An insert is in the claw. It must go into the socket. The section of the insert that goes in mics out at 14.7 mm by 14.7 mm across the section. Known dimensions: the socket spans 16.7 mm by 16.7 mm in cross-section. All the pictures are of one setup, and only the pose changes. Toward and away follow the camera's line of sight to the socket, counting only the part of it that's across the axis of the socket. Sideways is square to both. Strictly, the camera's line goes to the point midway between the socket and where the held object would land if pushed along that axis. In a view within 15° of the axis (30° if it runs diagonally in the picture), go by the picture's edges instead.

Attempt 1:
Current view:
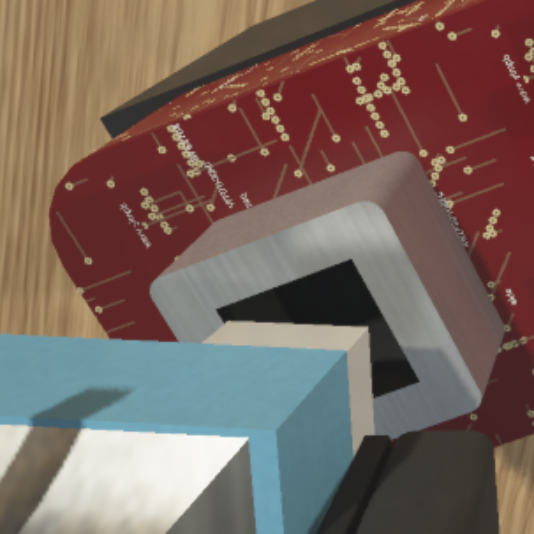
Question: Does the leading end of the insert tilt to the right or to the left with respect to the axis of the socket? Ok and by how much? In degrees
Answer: 7 deg right
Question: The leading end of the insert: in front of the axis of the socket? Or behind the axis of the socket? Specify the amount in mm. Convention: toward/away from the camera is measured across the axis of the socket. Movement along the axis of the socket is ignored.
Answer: 1.8 mm in front
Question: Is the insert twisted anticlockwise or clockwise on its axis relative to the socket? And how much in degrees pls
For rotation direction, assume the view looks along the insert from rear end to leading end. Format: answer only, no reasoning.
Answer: 22 deg clockwise

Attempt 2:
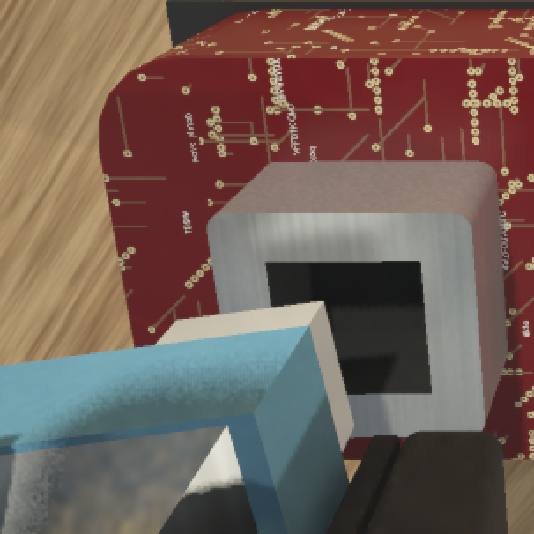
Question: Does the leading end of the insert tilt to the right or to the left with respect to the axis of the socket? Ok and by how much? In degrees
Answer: 1 deg left
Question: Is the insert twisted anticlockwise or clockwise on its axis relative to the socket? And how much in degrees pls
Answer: 7 deg anticlockwise

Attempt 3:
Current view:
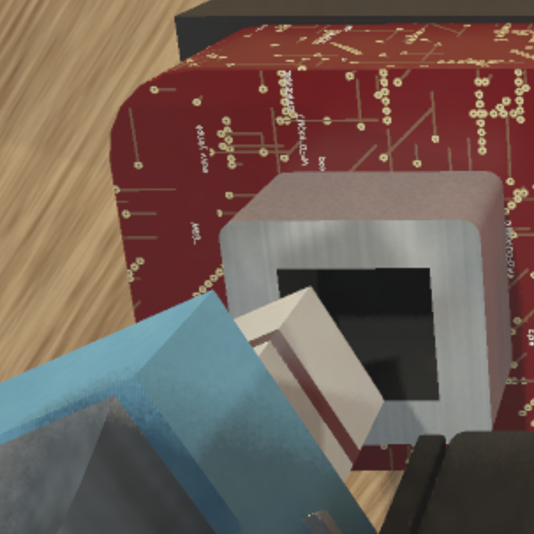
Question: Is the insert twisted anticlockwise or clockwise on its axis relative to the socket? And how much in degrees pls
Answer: 25 deg anticlockwise

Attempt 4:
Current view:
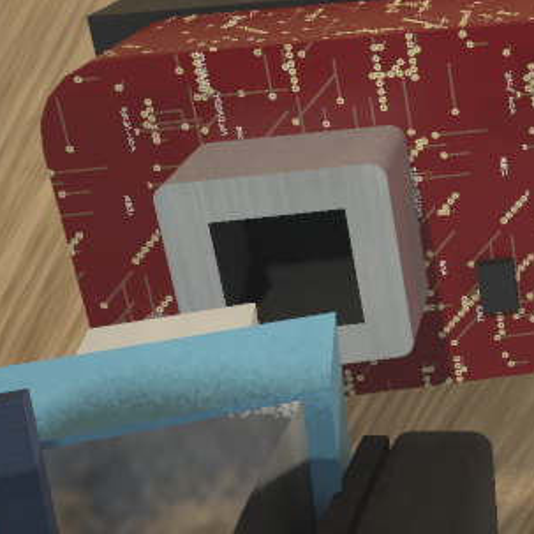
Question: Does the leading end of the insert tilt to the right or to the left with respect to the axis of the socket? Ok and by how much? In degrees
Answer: 9 deg left
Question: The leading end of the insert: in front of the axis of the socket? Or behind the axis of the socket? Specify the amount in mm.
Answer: 2.1 mm in front
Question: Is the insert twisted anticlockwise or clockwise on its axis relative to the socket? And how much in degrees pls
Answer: 3 deg clockwise

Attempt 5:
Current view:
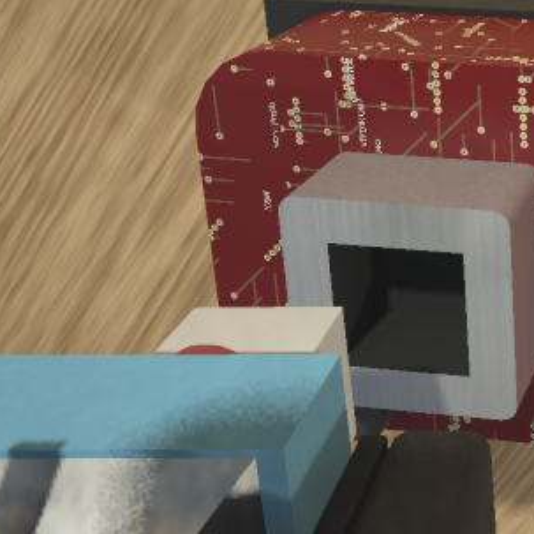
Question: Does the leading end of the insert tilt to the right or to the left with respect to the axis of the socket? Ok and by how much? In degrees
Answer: 6 deg left
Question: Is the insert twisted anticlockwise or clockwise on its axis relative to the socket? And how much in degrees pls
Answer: 1 deg anticlockwise

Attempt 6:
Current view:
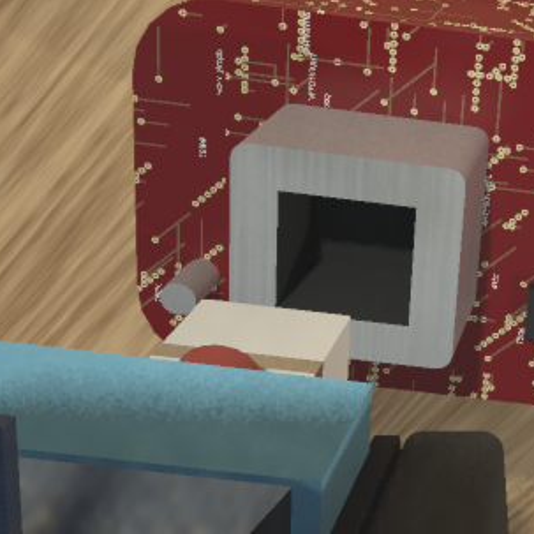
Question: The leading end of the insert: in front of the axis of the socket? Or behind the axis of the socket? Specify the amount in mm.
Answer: 0.5 mm in front
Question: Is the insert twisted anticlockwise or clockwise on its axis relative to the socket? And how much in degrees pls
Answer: 0 deg

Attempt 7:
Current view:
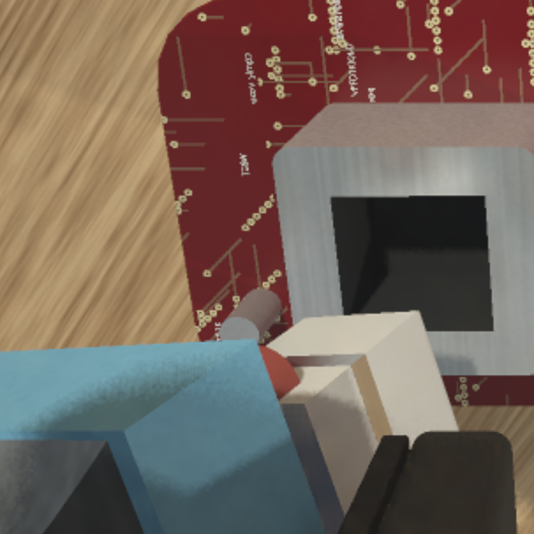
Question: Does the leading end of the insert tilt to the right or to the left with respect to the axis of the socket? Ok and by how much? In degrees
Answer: 19 deg right
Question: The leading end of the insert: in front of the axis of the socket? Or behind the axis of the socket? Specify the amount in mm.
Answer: 5.5 mm behind
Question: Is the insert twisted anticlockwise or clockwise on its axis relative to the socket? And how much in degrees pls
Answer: 16 deg anticlockwise
